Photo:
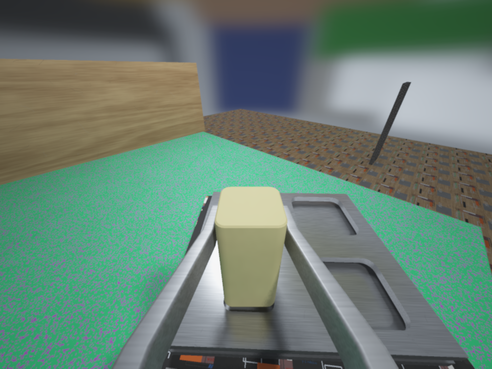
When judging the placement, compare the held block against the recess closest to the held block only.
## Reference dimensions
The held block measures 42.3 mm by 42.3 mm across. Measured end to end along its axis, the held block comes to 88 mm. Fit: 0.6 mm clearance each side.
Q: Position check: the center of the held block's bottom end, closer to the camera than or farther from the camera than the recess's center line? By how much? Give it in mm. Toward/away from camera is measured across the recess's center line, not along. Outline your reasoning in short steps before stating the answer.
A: Tip at [249, 281], recess at [249, 284]
Gap along the axis ≈ 5.8 mm
Pushed straight in, it lands at [249, 284]
Its miss has a component of 0.0 px closer to the camera
Scale that way ≈ 1.11 px/mm
Offset = 0.0 / 1.11 = 0.0 mm
Answer: 0.0 mm
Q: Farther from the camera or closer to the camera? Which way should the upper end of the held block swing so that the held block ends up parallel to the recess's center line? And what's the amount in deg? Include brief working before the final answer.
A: If it were straight, the held block would be seen about 28° from end-on
It's seen about 30° from end-on
Its upper end leans 30 - 28 = 2° farther from the camera, so its tip points closer to the camera
Answer: Closer, 2°
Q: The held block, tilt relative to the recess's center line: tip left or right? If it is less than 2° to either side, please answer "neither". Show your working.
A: Tip at [249, 281]
50 mm back along its center line: [249, 243]
If it were straight, that would be at [249, 245]
The difference has a component of 0.1 px right
At about 1.33 px/mm, that's 0.1 / 1.33 = 0.1 mm
Its upper end leans asin(0.1 / 50) = 0° that way
Answer: neither
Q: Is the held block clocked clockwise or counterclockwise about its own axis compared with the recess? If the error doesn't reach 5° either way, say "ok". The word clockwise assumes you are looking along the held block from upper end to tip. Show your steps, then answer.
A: Across its tip, its midline runs from [226, 281] to [271, 281]
Matched to the recess, that would run from [226, 280] to [271, 281]
So it's rolled about 2° counterclockwise
Answer: ok
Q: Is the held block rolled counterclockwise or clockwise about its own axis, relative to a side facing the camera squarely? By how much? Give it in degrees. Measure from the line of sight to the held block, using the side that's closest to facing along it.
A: Counterclockwise, 2°
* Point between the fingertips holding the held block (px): [249, 214]
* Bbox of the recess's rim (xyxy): [222, 262, 275, 312]
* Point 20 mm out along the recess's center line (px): [249, 272]
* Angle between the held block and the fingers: 90°
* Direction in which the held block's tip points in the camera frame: [0.00, 0.86, 0.51]
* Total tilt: 2°
